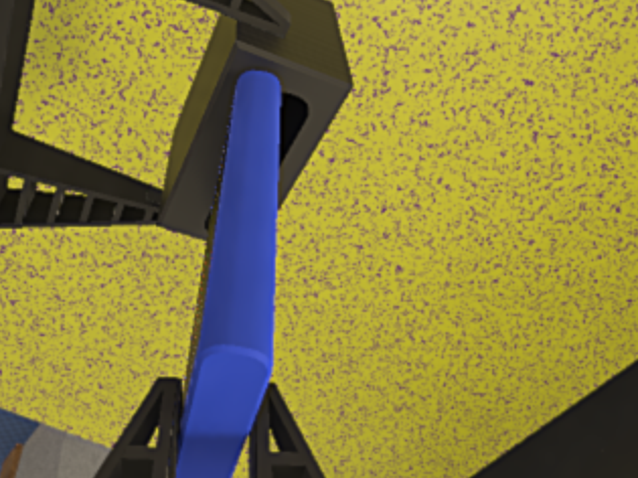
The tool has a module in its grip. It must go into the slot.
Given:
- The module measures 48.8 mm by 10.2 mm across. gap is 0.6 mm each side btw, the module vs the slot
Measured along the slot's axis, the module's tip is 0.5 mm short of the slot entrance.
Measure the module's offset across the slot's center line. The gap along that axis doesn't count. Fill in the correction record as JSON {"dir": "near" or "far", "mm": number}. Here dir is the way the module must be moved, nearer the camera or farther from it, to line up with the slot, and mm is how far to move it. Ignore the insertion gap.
{"dir": "far", "mm": 6}

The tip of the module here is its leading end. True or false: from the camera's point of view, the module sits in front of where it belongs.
True
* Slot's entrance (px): (252, 173)
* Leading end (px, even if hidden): (242, 156)
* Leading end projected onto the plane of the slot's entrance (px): (242, 155)
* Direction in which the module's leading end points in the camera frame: [0.09, -0.65, 0.75]
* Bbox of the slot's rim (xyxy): [199, 86, 316, 243]

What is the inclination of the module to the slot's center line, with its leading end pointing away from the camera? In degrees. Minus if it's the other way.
1
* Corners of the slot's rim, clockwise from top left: (272, 86), (316, 103), (236, 243), (199, 231)

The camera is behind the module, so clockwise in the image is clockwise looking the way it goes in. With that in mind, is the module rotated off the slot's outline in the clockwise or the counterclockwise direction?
It's rotated off in the counterclockwise direction.
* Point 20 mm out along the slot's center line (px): (252, 224)

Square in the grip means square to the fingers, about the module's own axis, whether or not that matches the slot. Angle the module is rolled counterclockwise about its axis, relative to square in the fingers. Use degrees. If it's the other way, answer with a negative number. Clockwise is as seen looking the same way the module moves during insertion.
-8
